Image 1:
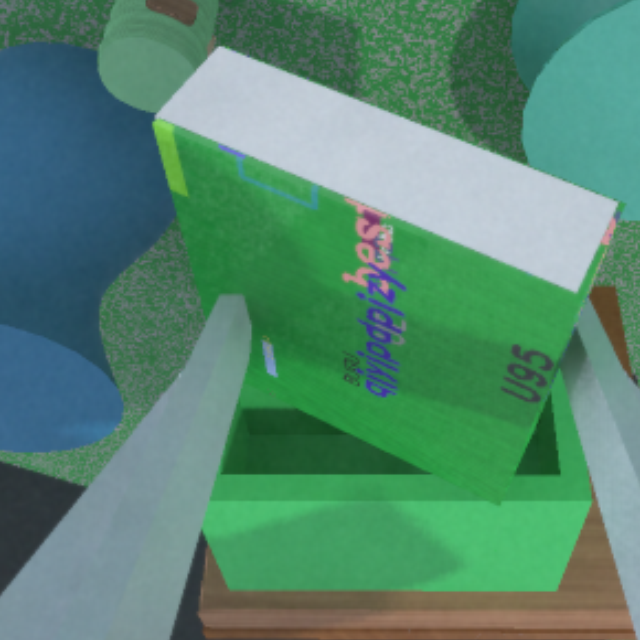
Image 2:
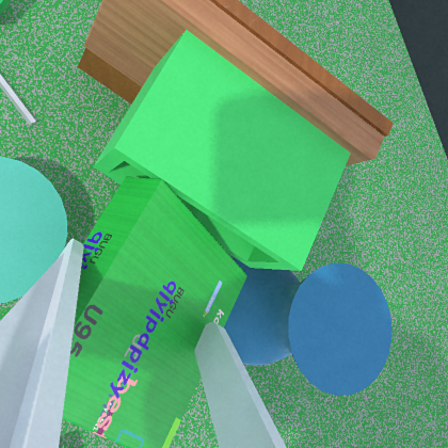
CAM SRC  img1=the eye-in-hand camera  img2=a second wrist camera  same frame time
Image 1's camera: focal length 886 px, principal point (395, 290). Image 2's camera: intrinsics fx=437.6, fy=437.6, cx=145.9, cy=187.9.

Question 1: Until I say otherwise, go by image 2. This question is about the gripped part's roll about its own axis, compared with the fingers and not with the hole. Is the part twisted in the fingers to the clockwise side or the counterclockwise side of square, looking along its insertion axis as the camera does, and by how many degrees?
the clockwise side, 26 degrees
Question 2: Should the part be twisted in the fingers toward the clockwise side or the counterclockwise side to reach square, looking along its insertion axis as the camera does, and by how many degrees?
the counterclockwise side, 26 degrees
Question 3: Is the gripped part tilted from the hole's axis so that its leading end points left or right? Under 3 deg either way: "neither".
neither
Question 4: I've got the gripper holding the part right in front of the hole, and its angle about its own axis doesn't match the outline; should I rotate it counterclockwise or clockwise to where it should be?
Rotate it 26° counterclockwise.
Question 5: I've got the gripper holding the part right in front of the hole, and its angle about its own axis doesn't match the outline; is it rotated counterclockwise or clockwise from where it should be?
It's rotated 26° clockwise from where it should be.
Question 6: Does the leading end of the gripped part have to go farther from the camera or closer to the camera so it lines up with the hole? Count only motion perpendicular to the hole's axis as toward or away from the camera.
closer
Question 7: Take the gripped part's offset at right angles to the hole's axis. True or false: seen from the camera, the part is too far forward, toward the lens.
False
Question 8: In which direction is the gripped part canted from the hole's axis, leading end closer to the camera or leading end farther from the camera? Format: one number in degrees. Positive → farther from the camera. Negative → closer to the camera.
+5
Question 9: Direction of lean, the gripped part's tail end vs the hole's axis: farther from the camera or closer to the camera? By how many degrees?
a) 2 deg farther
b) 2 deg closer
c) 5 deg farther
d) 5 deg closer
d
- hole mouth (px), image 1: (390, 425)
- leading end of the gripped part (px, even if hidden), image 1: (374, 401)
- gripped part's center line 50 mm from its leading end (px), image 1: (379, 278)
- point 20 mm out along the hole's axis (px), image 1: (389, 379)
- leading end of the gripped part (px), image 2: (191, 228)
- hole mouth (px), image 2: (192, 216)
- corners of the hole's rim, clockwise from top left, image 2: (108, 172), (124, 160), (279, 262), (247, 261)
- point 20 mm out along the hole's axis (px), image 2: (169, 259)
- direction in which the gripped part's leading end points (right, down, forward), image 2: [0.48, -0.80, 0.36]
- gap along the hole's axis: 3.2 mm
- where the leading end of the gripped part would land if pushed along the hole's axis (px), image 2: (194, 221)
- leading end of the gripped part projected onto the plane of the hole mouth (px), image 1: (375, 408)
